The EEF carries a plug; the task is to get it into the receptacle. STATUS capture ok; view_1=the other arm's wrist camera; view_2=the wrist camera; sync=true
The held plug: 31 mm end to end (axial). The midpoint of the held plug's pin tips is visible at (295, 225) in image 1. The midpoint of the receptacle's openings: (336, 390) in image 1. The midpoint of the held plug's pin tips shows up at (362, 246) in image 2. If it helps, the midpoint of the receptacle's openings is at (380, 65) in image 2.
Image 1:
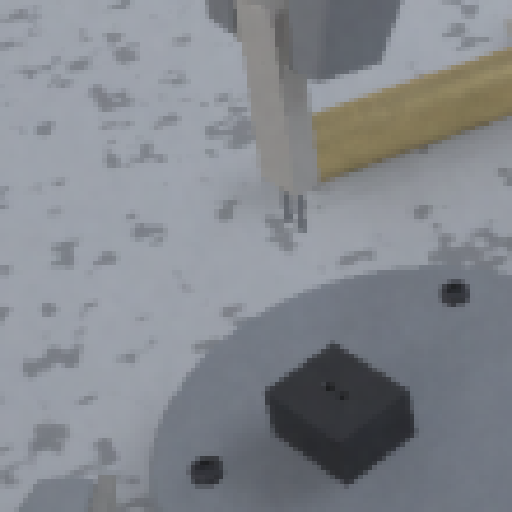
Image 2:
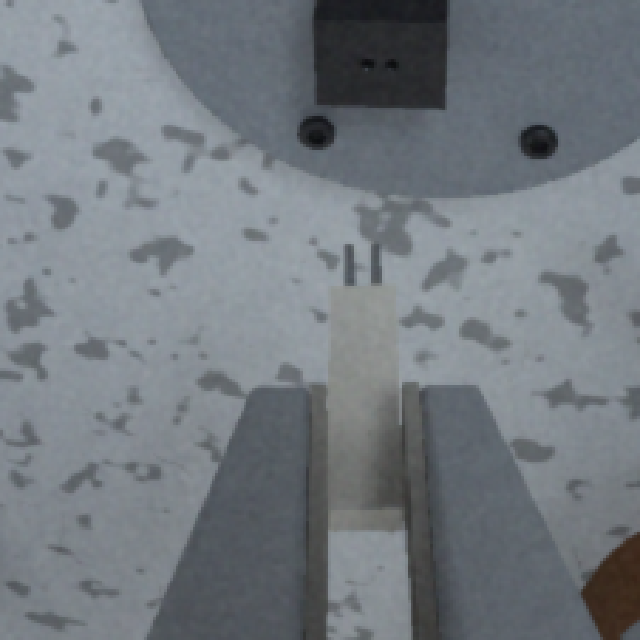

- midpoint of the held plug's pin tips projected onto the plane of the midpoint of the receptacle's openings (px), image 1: (328, 396)
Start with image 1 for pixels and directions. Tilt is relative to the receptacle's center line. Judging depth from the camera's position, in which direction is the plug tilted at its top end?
Toward the camera's position
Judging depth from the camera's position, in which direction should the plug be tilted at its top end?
Away from the camera's position
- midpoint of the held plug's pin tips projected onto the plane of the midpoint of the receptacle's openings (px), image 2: (380, 74)
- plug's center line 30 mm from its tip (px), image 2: (366, 511)
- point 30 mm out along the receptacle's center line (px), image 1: (300, 196)
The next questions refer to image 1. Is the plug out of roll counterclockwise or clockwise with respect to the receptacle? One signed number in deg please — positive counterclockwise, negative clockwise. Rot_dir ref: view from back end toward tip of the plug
0
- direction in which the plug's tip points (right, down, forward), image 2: [0.01, -0.61, 0.79]
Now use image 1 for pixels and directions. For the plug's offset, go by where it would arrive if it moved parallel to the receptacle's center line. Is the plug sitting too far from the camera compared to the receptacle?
No
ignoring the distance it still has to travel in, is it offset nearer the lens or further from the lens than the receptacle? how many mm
nearer the lens, 1 mm
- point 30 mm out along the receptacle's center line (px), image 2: (359, 261)
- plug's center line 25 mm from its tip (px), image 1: (272, 44)
